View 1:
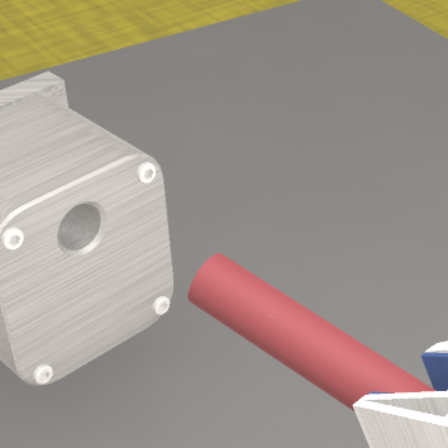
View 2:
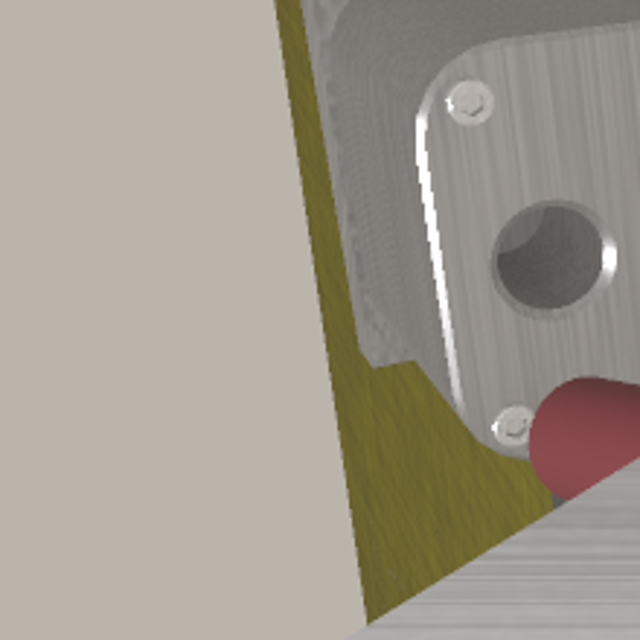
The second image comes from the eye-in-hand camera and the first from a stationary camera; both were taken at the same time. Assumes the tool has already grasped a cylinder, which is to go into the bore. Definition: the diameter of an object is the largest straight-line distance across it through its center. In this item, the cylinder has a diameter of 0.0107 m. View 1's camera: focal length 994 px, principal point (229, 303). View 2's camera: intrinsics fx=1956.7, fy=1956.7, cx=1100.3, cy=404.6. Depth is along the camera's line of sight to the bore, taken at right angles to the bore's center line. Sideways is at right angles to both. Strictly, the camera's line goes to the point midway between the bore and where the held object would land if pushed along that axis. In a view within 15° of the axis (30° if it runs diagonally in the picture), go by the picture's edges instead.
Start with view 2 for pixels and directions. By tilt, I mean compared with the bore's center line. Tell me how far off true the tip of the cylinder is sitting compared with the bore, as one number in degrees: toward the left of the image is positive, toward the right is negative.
13°
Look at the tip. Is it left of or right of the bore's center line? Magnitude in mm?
left, 11 mm
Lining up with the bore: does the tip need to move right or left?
right
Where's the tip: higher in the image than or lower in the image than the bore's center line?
lower
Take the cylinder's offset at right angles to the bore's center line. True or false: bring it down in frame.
False
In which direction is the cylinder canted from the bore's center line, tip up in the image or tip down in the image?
down
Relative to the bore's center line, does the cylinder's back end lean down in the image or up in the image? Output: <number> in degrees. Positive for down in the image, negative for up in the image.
-11
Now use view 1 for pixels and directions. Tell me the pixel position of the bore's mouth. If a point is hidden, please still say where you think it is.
(82, 229)
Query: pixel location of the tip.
(206, 278)
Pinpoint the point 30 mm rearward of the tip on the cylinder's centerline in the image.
(340, 365)
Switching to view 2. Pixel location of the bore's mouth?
(554, 261)
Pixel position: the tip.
(586, 439)
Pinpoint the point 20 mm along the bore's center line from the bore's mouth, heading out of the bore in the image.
(619, 321)
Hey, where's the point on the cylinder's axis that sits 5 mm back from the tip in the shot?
(617, 446)
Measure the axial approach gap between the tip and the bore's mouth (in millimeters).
43 mm
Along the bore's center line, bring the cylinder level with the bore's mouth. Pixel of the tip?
(450, 286)
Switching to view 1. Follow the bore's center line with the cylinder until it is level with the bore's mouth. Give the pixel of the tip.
(72, 188)
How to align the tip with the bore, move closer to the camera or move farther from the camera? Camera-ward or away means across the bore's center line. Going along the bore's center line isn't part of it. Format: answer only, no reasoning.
farther
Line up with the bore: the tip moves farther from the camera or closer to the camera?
farther
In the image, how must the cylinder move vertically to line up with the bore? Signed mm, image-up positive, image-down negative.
-6 mm
